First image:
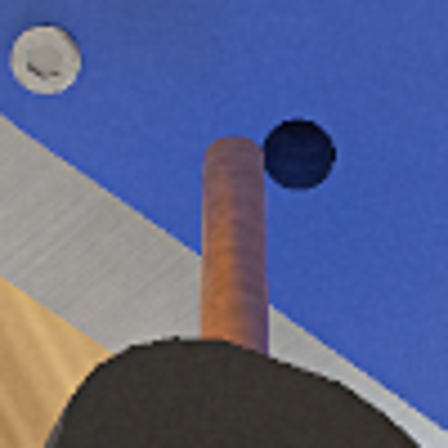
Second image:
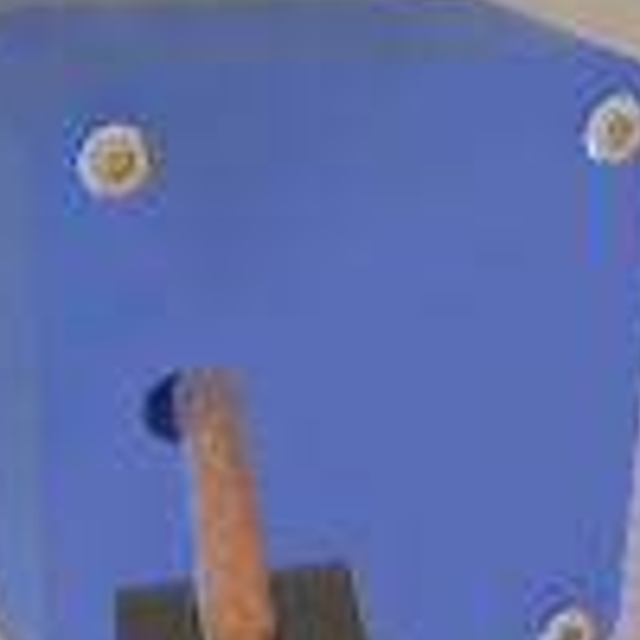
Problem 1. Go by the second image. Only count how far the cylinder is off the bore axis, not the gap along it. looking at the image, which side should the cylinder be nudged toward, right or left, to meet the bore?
right

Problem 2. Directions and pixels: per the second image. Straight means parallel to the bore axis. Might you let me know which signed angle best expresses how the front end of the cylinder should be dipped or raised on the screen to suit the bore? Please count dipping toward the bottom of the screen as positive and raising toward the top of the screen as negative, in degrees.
+14°

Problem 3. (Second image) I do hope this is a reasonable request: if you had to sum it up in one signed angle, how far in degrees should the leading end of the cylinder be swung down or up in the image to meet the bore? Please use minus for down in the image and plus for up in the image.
-14°

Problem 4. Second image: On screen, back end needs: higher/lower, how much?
Higher, 14°

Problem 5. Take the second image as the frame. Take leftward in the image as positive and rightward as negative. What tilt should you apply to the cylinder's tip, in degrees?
15°

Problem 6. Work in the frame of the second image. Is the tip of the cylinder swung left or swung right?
It's swung right.

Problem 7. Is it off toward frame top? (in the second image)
Yes

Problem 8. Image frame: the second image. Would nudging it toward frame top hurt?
Yes

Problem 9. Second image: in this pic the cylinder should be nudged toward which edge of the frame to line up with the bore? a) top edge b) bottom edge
b
